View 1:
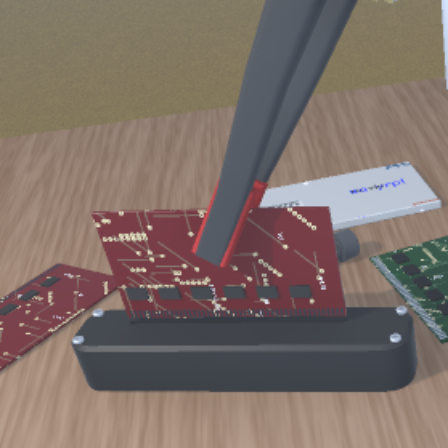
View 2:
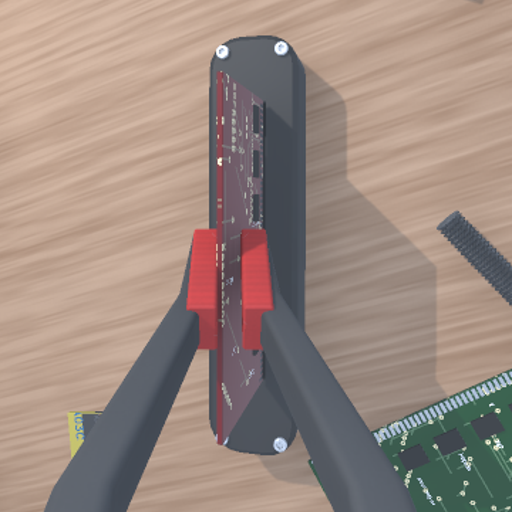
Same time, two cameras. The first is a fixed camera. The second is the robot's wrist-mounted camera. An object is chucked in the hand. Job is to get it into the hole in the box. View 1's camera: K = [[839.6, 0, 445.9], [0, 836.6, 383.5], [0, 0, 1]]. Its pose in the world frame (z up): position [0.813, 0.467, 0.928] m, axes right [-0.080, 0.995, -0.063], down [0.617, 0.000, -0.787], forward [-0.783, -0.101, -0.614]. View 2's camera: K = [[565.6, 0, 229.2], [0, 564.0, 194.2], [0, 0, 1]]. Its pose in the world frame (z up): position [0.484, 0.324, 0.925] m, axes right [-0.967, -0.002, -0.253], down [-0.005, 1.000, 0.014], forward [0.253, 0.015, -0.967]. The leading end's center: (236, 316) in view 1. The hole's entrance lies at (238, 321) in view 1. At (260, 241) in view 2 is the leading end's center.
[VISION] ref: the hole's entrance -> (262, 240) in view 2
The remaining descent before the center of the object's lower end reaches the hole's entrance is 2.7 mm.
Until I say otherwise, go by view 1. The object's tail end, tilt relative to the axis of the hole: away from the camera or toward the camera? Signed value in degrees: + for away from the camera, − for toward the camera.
0
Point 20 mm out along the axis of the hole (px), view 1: (227, 281)
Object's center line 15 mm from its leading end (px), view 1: (228, 286)
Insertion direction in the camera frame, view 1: [0.06, 0.79, 0.61]
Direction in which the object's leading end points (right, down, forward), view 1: [0.06, 0.78, 0.62]
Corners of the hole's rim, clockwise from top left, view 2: (259, 106), (265, 106), (264, 374), (258, 373)
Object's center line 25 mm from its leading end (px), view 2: (242, 248)
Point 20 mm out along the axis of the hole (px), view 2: (249, 246)
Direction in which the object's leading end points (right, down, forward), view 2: [0.26, -0.01, 0.97]
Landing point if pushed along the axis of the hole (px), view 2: (261, 240)
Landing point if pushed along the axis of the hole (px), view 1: (238, 321)
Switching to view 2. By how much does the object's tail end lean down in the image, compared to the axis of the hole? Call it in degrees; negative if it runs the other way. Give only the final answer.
0
